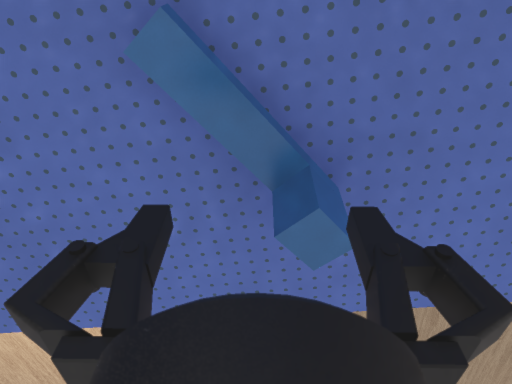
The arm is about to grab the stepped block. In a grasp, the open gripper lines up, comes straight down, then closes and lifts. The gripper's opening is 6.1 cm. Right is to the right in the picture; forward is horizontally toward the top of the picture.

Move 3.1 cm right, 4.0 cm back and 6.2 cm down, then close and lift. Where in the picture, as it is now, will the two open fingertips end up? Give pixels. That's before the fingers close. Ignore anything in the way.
(261, 202) and (369, 203)

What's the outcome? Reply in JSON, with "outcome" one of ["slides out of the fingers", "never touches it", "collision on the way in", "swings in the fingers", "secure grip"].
{"outcome": "secure grip"}

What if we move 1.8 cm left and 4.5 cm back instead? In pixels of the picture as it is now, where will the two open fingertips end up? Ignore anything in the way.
(144, 298) and (288, 300)

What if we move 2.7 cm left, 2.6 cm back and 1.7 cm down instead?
(126, 236) and (267, 238)
